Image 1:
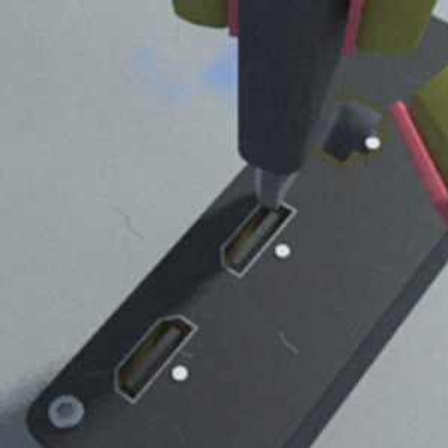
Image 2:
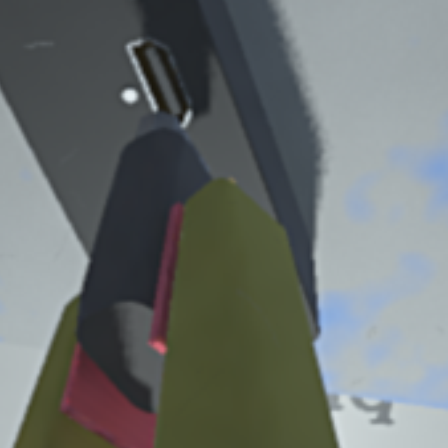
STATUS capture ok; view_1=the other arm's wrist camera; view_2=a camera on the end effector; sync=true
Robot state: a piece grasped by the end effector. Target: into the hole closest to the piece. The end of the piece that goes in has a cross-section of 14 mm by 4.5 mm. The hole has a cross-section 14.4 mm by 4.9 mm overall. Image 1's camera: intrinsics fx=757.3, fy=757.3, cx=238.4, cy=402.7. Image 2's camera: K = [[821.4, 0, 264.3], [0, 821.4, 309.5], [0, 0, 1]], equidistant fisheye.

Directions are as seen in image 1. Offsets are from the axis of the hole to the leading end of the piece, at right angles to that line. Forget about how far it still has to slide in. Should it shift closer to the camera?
Yes
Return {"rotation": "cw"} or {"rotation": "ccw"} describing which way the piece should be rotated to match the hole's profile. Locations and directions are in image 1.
{"rotation": "cw"}
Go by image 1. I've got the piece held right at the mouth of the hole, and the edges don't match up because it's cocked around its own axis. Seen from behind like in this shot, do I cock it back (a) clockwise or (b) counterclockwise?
a
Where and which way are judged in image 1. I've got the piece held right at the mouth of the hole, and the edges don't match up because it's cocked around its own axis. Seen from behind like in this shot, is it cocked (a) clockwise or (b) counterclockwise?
b
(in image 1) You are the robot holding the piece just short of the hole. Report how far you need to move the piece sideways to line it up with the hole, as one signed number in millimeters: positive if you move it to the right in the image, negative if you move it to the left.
-3.7 mm
